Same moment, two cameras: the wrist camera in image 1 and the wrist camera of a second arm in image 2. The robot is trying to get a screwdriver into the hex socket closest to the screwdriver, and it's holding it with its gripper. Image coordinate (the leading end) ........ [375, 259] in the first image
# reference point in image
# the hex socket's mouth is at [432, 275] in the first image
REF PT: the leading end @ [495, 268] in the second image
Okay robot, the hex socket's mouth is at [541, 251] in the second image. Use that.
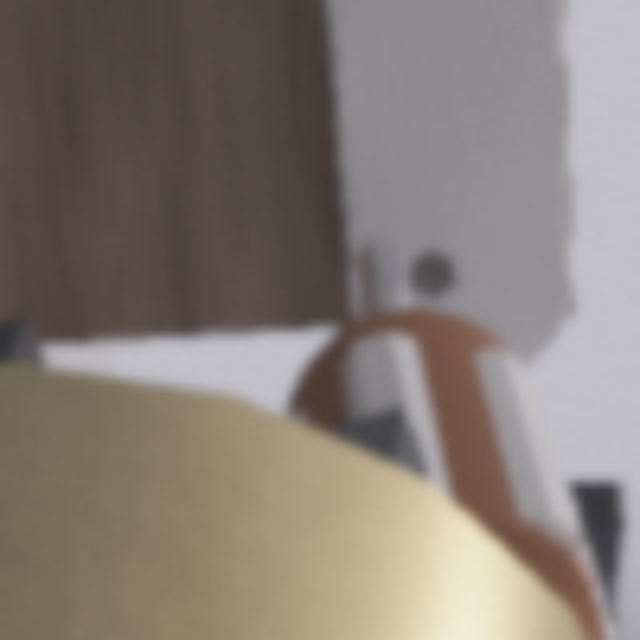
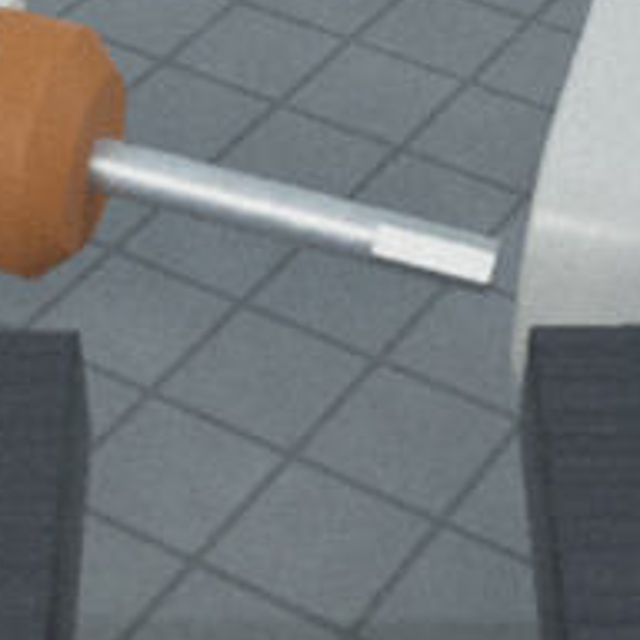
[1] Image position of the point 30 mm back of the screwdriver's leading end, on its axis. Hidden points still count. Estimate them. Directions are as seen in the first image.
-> [402, 386]
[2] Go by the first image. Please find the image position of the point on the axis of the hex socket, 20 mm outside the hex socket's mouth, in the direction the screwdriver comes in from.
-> [432, 356]
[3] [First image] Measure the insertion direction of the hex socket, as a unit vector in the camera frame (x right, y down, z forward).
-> [0.02, -0.54, 0.84]
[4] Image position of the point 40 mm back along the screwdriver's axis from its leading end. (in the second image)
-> [38, 149]
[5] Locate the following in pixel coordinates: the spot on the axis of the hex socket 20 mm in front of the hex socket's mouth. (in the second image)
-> [298, 206]
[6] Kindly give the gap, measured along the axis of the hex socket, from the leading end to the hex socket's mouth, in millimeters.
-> 4.0 mm
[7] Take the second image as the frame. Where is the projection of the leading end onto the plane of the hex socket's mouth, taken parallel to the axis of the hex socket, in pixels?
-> [543, 277]
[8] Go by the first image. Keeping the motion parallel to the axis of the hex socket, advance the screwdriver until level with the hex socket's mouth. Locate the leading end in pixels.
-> [376, 244]
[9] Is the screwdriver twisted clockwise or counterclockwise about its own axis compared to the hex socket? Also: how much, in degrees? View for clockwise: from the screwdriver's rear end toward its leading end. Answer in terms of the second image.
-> Can't tell exactly from this view: probably between 1° clockwise and 27° counterclockwise. A closer look or another angle would help.
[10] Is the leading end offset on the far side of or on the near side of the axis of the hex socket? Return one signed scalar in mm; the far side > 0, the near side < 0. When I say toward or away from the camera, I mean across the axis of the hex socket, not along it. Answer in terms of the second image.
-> 6.2
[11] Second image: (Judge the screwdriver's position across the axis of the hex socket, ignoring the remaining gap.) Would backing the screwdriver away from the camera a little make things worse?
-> Yes
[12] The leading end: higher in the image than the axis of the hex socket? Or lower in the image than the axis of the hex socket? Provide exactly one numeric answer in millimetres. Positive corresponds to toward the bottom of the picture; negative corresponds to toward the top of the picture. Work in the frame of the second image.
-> 2.1
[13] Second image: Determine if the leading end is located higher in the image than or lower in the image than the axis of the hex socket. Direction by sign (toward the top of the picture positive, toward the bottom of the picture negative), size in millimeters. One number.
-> -2.1
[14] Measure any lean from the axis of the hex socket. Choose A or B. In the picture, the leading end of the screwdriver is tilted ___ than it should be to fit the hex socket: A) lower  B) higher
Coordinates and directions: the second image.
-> A
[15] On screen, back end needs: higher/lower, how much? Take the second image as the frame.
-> Lower, 4°
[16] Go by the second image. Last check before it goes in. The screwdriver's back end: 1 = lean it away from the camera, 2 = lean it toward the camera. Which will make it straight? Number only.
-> 1
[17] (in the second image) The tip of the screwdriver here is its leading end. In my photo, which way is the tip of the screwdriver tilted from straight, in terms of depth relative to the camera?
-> Away from the camera
